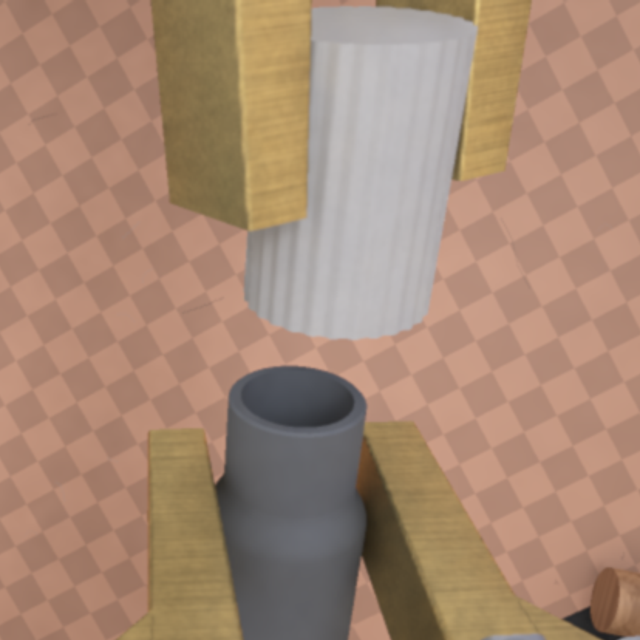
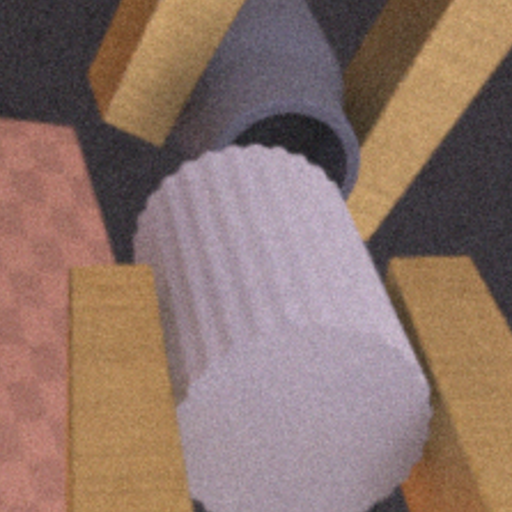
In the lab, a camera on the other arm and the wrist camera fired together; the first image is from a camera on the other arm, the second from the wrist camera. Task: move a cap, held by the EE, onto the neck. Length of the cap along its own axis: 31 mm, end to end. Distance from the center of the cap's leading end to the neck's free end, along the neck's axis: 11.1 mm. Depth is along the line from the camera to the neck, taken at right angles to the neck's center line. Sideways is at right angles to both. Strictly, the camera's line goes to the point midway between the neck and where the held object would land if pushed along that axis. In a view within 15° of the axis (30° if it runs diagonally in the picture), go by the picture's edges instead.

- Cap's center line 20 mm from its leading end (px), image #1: [353, 132]

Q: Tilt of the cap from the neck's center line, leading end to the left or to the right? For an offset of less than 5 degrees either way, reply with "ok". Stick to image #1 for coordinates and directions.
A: ok

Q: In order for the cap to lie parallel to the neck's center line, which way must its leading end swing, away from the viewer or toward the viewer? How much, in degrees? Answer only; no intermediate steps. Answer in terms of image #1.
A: 0 degrees

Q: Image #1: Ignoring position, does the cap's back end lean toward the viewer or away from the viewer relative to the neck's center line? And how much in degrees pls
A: 0 degrees
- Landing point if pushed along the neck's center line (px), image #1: [325, 377]
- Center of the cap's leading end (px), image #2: [241, 241]
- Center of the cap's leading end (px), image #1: [334, 297]
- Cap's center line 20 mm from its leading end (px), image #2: [277, 355]
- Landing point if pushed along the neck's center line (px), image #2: [224, 189]
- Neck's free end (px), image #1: [297, 397]
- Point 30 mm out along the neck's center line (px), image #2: [345, 326]

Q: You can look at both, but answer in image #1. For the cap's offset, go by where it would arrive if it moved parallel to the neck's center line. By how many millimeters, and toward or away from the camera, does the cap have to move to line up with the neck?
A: 5.8 mm toward the camera.
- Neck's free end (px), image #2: [283, 171]
